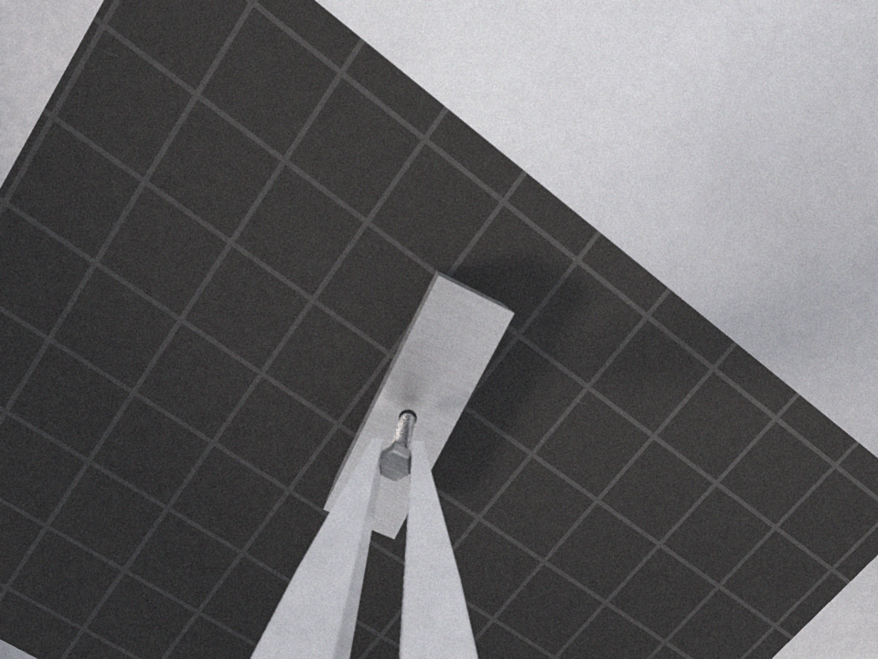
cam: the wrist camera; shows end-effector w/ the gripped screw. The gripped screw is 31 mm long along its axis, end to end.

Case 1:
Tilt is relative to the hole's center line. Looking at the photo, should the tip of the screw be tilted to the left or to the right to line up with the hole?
To the left.
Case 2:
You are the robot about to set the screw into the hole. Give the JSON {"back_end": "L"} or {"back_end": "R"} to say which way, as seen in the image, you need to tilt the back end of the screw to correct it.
{"back_end": "R"}
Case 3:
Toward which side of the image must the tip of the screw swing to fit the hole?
Left
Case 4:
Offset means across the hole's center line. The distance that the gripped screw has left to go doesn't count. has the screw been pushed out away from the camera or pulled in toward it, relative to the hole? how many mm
pulled in toward the camera, 3 mm
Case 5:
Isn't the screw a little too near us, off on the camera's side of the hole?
Yes
